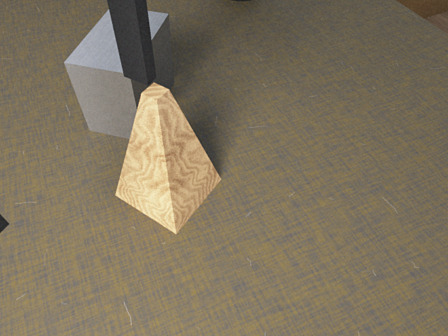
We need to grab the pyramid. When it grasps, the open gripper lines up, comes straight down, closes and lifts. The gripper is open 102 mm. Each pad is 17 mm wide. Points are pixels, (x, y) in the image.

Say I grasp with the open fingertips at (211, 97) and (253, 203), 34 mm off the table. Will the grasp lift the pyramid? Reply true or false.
false
